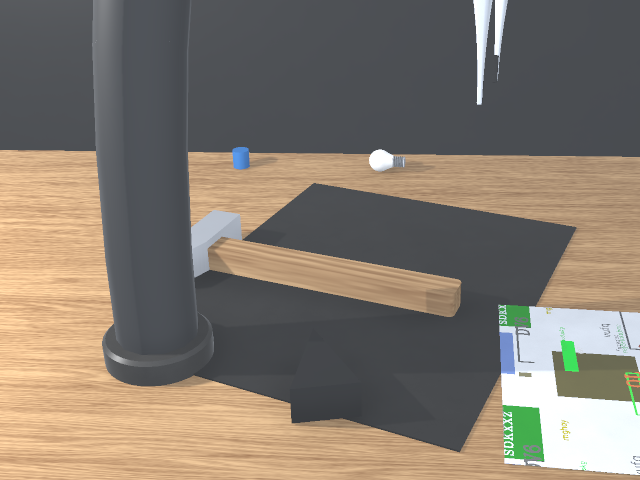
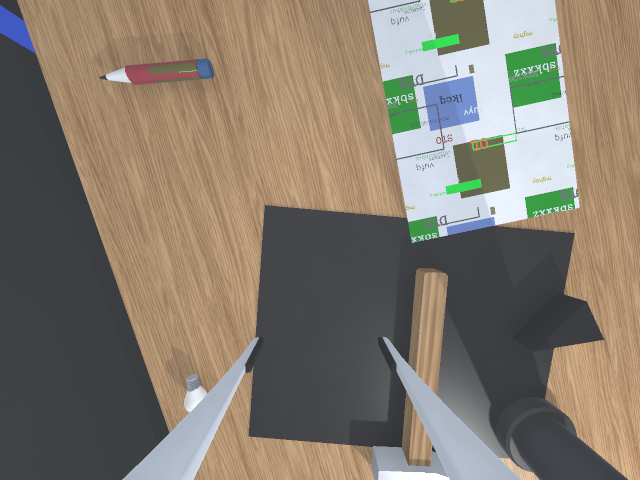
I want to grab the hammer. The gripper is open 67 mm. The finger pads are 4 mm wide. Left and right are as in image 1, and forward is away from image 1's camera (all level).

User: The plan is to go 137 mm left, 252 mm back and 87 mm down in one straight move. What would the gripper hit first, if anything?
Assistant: Nothing
